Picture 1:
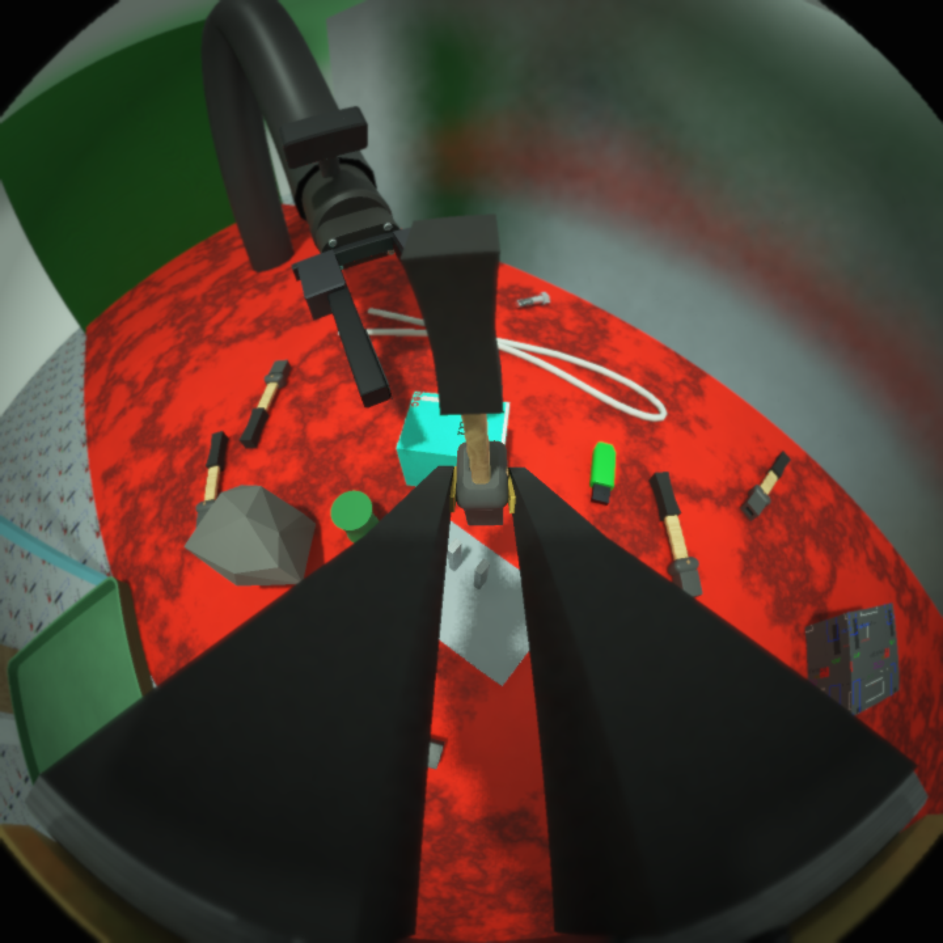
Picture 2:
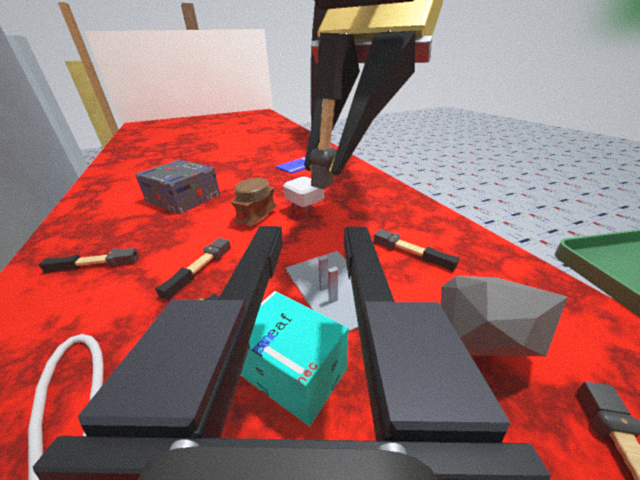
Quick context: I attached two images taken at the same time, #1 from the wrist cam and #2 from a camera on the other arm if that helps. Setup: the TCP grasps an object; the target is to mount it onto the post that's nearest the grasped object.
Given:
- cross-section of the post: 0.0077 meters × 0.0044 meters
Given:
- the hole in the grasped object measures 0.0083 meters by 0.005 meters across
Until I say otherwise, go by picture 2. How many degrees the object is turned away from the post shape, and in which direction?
36.9° counterclockwise
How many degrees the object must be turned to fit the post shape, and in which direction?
36.9° clockwise
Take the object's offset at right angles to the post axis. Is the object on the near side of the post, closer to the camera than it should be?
Yes
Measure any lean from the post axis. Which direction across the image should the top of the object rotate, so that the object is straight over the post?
Left
